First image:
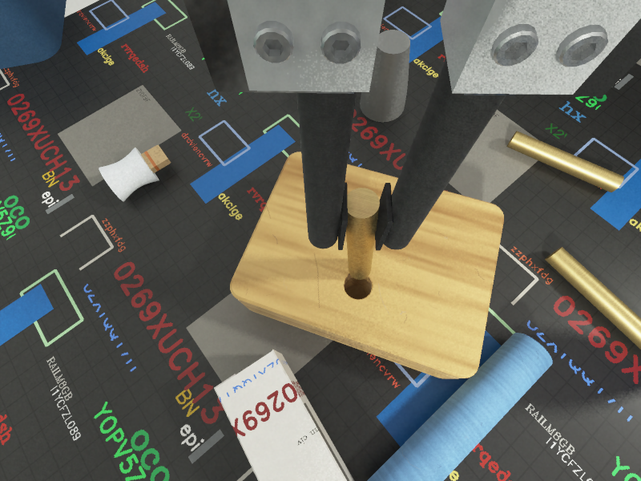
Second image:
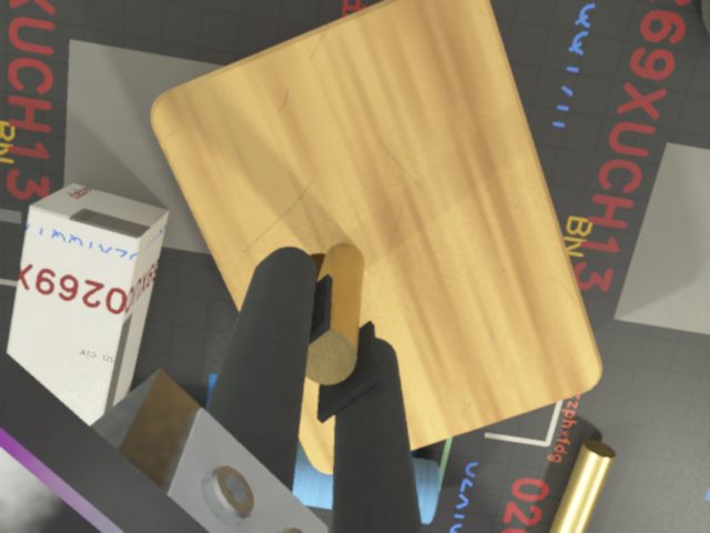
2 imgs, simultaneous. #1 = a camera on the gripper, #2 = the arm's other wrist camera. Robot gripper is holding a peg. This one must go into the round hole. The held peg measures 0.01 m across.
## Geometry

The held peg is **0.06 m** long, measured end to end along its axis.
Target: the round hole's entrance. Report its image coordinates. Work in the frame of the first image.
[357, 285]
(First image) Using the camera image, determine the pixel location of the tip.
[359, 268]
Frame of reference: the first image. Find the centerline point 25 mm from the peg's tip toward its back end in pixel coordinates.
[360, 248]
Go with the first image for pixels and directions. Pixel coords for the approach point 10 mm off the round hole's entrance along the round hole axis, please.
[359, 278]
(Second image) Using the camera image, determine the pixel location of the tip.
[344, 262]
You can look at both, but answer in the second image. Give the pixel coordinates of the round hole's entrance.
[319, 277]
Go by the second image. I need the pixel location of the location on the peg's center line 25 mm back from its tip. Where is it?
[338, 292]
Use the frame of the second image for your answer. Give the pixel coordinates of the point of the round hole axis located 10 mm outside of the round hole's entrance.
[317, 291]
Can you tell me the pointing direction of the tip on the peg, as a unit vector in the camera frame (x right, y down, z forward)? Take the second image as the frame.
[0.03, -0.26, 0.96]
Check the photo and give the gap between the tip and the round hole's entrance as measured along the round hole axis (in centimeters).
0.0
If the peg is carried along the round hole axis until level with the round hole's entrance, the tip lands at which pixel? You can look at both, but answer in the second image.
[344, 262]
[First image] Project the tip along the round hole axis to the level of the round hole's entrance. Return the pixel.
[359, 269]
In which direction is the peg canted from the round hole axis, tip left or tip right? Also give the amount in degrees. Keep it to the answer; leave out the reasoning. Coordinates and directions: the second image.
2° right
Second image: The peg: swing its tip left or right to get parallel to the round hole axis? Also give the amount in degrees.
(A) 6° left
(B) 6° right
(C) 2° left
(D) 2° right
C
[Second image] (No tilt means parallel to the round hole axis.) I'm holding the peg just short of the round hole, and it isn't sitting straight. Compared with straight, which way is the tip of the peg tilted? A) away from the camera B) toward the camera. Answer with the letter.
A
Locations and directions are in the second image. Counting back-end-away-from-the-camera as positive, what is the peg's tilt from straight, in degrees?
-3 degrees
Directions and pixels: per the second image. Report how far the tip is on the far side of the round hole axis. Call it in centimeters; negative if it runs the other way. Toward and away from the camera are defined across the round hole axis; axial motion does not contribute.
-0.5
